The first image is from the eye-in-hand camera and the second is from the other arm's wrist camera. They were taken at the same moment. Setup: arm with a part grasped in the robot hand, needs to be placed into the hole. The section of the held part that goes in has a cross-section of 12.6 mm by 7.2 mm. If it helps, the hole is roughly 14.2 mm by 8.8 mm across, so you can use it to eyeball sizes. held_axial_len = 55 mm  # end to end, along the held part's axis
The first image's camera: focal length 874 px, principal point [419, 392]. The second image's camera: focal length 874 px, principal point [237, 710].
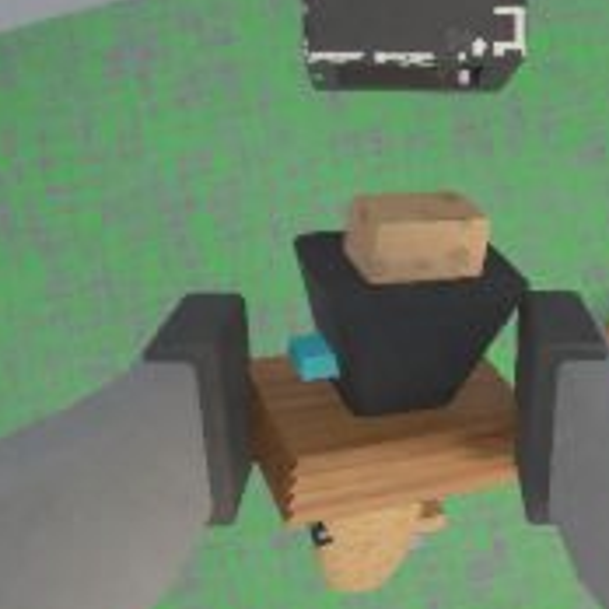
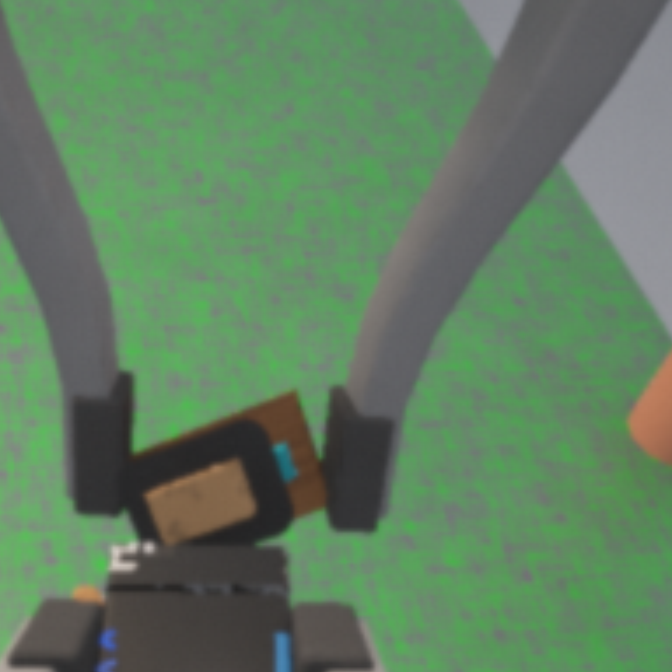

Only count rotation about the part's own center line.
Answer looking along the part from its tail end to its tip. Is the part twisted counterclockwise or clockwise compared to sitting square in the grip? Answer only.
clockwise
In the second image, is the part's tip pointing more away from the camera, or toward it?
toward
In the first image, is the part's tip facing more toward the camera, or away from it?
toward
